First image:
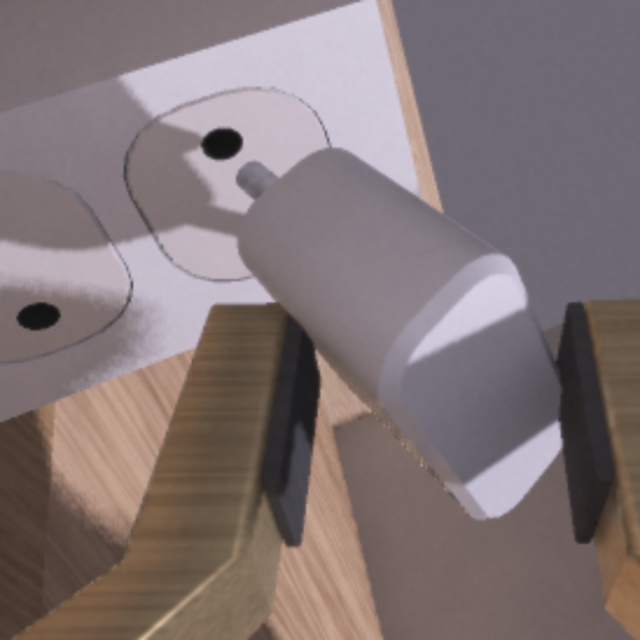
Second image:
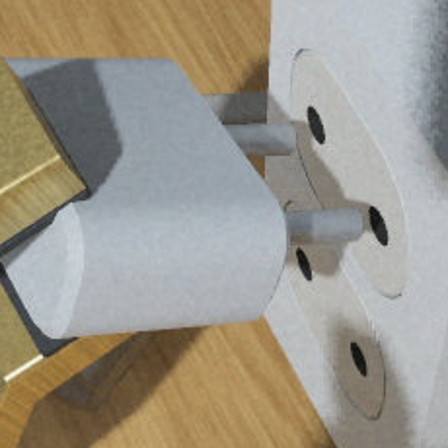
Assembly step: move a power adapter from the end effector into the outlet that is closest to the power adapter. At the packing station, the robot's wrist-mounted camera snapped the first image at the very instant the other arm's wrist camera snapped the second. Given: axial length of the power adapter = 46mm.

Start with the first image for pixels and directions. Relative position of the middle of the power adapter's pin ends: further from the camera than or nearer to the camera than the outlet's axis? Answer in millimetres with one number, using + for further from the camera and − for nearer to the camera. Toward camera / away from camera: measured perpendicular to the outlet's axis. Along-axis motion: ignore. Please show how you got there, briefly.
The first image: tip at (279, 215), outlet at (243, 192)
The second image: tip at (323, 180), outlet at (346, 174)
Let g be the gap along the axis, d the offset away from the first image's camera, and s the offset to the right in the first image
s ≈ 4.2 mm
In the first image it looks 4.5 mm out along the axis: 0.64 g + 0.77 d - 0.02 s = 4.5
In the second image it looks 3.2 mm out along the axis: 0.95 g - 0.15 d - 0.29 s = 3.2
Solving: g = 4.9 mm, d = 1.8 mm
=> 1.8

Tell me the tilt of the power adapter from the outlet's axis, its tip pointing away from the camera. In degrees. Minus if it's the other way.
6

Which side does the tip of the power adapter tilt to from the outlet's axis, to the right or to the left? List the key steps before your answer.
Tip at (279, 215)
30 mm back along its center line: (407, 327)
If it were straight, that would be at (324, 386)
The difference has a component of 94.5 px to the right
At about 8.69 px/mm, that's 94.5 / 8.69 = 10.9 mm
Its rear end leans asin(10.9 / 30) = 21° that way, so its tip points to the left
=> left

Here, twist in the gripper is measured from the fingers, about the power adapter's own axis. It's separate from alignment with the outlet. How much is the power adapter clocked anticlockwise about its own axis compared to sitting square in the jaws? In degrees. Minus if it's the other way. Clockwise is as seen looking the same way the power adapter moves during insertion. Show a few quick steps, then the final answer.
Across its tip, its midline runs from (268, 225) to (290, 206)
Square in the fingers, that would run from (266, 221) to (292, 210)
So it's rolled about 23° anticlockwise
=> 23

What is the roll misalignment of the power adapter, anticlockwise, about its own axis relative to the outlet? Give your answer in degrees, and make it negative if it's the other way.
10

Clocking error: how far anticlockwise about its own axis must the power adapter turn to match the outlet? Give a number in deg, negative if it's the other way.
-10

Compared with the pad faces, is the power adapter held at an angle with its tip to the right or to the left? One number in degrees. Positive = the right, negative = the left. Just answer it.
-40
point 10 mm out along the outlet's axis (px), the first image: (253, 237)
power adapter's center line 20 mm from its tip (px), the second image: (191, 186)
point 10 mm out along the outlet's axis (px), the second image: (280, 198)
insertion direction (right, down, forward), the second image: [0.92, -0.35, 0.21]
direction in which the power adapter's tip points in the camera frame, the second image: [0.87, -0.08, 0.48]
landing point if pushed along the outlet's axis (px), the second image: (356, 168)
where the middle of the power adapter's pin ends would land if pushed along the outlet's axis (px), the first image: (273, 194)

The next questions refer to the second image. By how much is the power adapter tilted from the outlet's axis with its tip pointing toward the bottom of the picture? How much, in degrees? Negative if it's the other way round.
14

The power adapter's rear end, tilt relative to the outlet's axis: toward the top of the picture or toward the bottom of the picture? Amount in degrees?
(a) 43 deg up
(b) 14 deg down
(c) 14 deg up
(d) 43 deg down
c

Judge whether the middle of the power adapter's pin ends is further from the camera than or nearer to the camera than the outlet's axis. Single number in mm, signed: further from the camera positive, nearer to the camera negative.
-4.6
